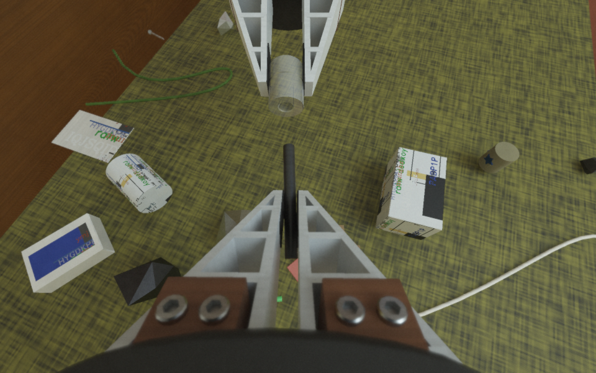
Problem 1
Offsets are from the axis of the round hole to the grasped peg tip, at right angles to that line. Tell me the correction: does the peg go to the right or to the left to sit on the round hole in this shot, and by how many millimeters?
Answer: To the left, 1.3 millimeters
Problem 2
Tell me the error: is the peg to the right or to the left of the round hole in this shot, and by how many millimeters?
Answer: To the right, 1.3 millimeters
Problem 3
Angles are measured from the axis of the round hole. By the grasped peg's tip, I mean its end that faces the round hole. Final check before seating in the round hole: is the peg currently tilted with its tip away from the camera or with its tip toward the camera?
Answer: It is tilted with its tip 3° away from the camera.
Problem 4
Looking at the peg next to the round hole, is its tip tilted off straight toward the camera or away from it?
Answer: Its tip is tilted off away from the camera.
